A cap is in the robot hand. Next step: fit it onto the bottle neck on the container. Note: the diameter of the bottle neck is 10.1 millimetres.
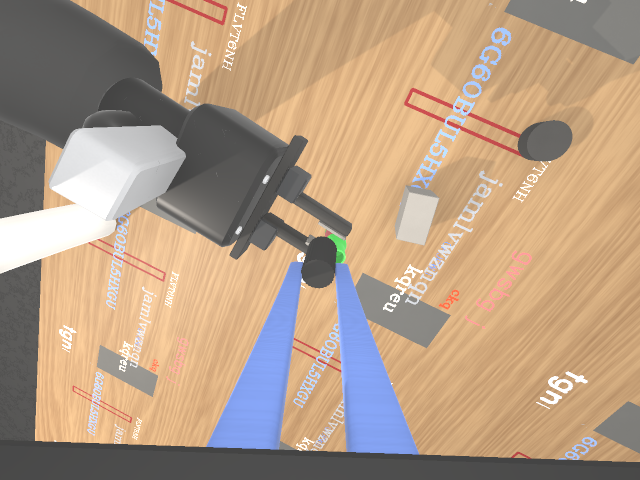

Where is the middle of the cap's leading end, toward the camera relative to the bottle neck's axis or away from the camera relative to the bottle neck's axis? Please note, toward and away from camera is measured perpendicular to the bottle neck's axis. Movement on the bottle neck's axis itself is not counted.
Toward
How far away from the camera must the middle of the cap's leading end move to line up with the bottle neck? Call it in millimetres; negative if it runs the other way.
9
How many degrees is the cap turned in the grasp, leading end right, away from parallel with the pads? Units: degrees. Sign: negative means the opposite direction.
5
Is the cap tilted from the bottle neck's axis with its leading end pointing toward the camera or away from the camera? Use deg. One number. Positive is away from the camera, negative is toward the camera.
-2
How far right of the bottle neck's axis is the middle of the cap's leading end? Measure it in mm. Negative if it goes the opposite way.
-8
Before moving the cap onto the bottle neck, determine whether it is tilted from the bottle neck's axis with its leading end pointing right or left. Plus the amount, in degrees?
Right, 5°
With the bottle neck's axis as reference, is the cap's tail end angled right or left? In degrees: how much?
Left, 5°
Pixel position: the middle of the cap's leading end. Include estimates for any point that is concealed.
[322, 249]
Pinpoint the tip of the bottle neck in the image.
[336, 257]
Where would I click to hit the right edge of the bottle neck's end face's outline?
[345, 257]
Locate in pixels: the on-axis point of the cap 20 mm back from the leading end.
[318, 268]
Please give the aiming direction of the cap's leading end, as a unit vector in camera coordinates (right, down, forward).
[0.10, -0.43, 0.90]
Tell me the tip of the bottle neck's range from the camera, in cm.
16.4 cm
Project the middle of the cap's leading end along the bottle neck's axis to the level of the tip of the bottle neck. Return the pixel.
[322, 243]
